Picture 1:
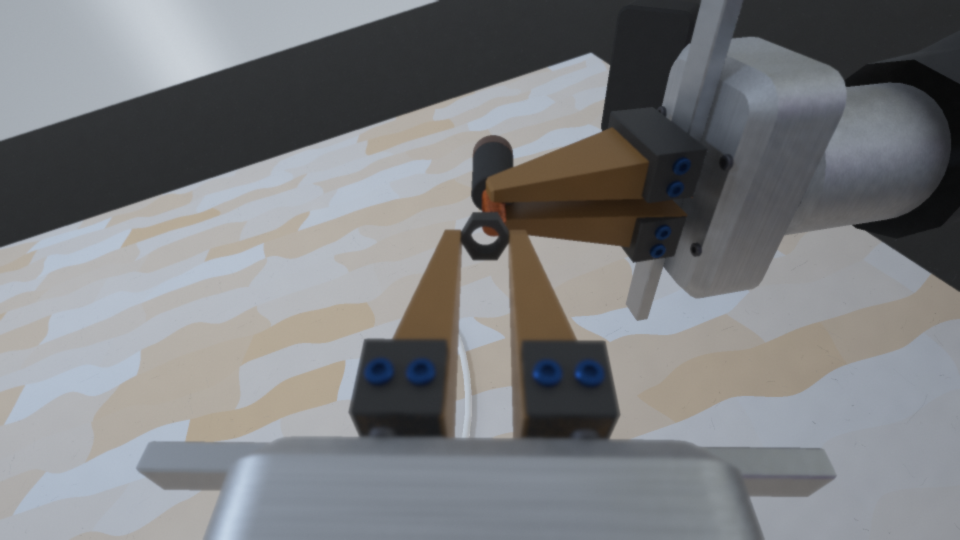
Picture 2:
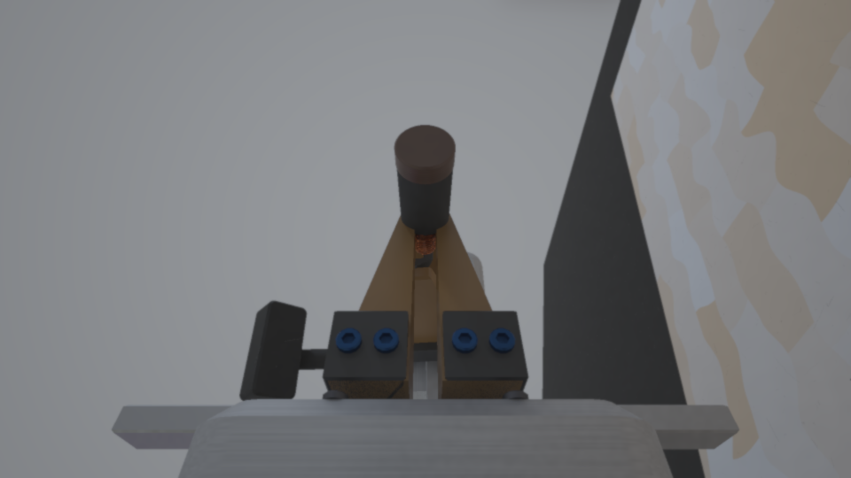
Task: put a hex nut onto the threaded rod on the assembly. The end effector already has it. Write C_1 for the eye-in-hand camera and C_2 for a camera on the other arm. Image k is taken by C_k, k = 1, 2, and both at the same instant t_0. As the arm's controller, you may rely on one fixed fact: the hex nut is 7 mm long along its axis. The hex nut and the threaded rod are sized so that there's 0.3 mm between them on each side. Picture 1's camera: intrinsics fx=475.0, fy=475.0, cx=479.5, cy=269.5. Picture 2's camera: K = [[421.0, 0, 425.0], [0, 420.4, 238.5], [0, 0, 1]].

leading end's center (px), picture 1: (485, 231)
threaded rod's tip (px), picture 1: (493, 227)
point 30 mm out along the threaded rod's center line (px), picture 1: (494, 291)
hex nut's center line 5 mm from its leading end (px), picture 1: (485, 238)
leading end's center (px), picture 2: (416, 248)
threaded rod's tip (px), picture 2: (425, 245)
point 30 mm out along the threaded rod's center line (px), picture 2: (425, 281)
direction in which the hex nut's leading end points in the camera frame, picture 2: [0.23, -0.51, -0.83]
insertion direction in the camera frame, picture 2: [0.00, -0.52, -0.85]
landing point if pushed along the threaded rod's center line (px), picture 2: (416, 239)
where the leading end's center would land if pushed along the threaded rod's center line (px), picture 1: (485, 219)
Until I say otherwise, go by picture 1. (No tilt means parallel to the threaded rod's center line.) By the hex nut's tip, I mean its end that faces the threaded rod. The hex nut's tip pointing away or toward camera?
away
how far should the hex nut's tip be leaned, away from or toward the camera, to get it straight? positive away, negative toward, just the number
-13°
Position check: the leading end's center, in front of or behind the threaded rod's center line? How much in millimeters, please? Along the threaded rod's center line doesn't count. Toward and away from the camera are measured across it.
in front, 3 mm
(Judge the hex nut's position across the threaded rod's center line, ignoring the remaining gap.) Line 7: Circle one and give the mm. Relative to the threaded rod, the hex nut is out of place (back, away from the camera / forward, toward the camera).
Forward, toward the camera, 3 mm
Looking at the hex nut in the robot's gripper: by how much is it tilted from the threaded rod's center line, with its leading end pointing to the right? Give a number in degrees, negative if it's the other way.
0
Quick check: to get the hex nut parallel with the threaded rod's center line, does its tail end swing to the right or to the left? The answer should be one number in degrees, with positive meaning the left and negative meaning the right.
0
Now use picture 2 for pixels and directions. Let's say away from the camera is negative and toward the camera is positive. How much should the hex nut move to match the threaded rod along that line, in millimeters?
+3 mm
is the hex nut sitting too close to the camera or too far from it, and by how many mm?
too far from the camera, 3 mm
